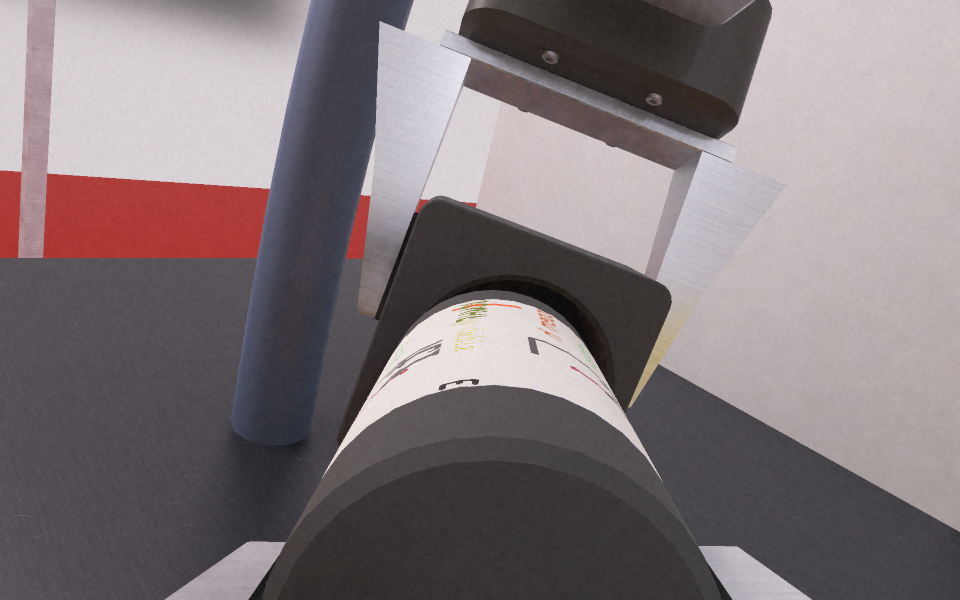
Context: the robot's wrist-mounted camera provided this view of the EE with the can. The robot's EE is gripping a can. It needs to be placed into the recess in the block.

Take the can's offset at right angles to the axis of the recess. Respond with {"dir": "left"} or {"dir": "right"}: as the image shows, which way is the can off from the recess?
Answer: {"dir": "left"}
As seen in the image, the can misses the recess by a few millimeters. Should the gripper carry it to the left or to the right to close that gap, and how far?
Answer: To the right, 5 mm
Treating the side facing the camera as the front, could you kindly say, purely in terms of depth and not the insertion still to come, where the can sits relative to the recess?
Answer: In front of it
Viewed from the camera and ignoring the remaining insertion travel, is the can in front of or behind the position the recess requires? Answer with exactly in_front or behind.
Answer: in_front
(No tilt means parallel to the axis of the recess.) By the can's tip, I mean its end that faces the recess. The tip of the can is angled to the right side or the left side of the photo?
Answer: It is angled to the right side.
